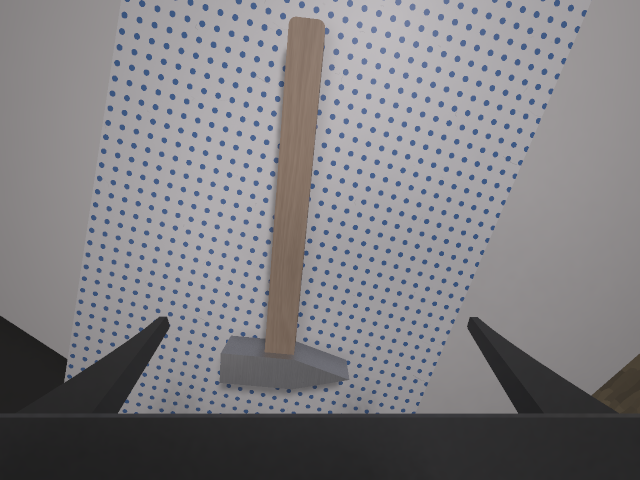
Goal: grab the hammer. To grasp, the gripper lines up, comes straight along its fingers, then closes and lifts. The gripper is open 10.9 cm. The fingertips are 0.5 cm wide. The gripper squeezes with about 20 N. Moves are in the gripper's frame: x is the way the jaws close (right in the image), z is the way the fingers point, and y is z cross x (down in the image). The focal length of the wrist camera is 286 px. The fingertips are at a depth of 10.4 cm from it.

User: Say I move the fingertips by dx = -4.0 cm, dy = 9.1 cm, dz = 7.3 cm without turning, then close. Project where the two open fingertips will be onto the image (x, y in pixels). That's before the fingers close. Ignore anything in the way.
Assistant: (189, 348) and (338, 348)

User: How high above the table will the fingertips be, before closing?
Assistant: 1.5 cm

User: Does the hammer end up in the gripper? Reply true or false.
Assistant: true

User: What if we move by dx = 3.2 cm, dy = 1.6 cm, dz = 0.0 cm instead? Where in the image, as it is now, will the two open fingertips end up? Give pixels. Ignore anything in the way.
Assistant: (260, 353) and (540, 354)

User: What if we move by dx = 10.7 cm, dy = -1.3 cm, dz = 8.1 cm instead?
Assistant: (406, 209) and (587, 210)

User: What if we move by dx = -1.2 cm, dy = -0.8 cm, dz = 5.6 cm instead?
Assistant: (193, 235) and (400, 235)

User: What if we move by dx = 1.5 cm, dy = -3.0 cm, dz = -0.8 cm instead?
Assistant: (184, 261) and (556, 262)
